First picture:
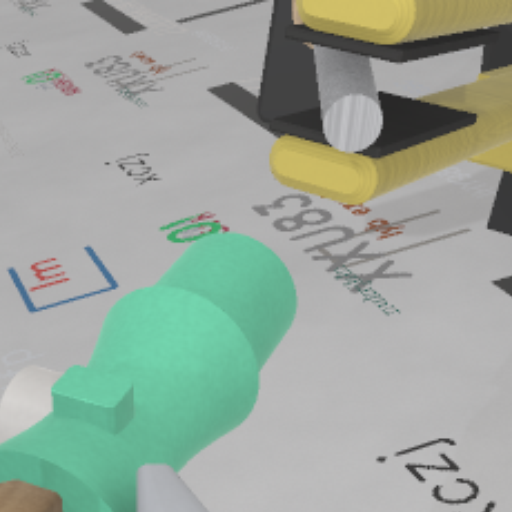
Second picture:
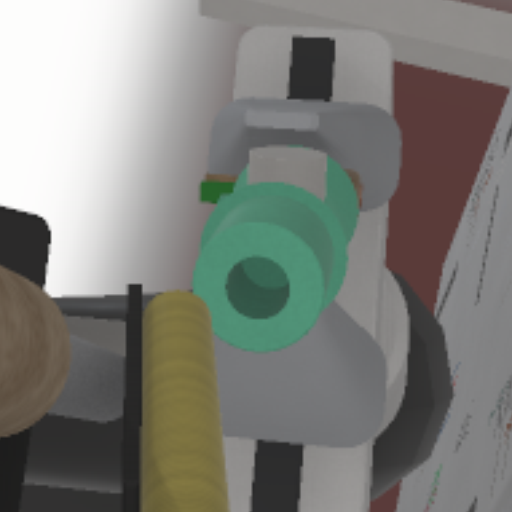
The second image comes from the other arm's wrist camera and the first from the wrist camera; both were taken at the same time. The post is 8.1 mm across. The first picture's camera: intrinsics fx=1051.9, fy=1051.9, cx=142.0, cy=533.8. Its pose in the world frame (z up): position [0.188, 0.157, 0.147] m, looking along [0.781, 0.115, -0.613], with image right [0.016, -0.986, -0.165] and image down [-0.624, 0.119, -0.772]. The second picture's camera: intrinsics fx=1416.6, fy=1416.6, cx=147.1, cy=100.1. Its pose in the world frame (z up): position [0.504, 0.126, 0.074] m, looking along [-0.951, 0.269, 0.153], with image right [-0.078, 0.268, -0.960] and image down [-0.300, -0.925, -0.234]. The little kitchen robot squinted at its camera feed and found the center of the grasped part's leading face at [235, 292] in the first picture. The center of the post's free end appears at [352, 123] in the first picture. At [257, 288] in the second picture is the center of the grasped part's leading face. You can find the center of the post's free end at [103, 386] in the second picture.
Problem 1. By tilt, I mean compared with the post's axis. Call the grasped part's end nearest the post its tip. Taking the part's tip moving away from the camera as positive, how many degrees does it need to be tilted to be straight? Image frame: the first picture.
-4°
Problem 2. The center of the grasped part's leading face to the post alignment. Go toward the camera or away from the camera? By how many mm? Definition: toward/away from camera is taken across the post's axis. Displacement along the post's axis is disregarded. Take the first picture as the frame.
toward, 12.2 mm
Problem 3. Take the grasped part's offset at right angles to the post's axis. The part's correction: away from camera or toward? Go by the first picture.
Toward the camera.
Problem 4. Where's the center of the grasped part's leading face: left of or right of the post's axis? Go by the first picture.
left
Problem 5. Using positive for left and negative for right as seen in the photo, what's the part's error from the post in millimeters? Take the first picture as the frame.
+17.3 mm
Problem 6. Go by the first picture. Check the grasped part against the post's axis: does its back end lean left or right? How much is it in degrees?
left, 21°
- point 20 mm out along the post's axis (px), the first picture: [364, 188]
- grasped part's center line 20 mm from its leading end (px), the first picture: [175, 368]
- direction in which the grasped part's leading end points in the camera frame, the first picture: [0.43, -0.62, 0.66]
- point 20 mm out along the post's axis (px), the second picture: [134, 394]
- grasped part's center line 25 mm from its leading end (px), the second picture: [277, 246]
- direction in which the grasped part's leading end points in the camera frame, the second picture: [-0.19, 0.12, -0.97]
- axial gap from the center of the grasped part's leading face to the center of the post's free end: 21.0 mm
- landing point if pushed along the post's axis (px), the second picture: [240, 266]
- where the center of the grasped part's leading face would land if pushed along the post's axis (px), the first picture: [237, 219]
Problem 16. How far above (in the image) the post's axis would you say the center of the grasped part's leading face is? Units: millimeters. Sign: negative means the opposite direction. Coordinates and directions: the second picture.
13.6
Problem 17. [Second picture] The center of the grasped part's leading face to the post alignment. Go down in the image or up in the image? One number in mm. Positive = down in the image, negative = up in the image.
13.6
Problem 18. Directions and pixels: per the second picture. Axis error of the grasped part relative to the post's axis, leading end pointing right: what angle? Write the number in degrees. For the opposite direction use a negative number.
-2
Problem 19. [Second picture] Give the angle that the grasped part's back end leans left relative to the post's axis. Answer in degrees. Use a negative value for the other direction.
-2
